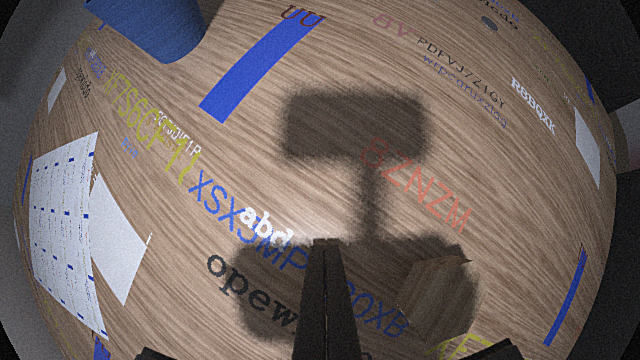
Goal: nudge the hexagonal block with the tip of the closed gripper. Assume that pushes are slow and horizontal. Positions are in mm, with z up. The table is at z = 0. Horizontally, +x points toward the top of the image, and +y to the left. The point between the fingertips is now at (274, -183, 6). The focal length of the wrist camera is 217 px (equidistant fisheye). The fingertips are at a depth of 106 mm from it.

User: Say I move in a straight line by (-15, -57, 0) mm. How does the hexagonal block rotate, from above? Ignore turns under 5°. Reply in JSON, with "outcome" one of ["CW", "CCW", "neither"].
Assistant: {"outcome": "CW"}
